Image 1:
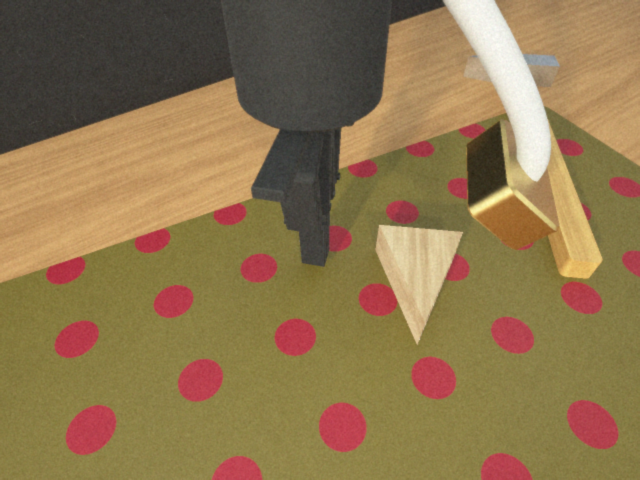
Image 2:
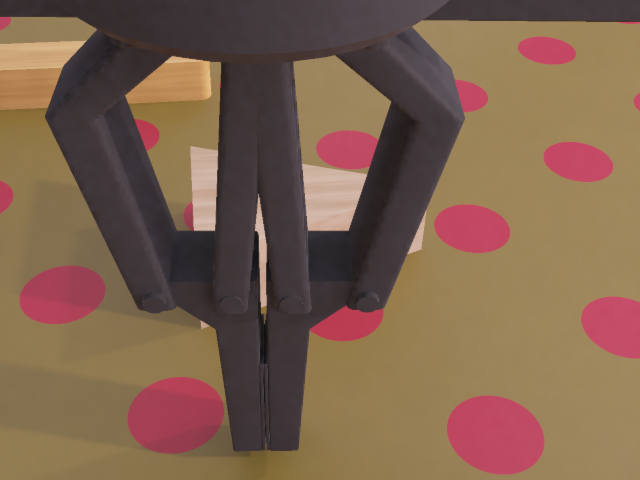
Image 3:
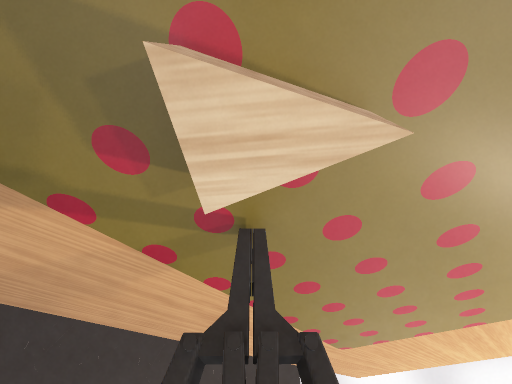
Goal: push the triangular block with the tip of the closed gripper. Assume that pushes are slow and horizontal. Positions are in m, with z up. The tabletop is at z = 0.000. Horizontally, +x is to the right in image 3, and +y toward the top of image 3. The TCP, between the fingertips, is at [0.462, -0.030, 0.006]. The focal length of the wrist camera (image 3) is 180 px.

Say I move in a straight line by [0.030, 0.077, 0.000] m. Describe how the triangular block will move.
It slides, and turns counterclockwise by about 30° (seen from above).
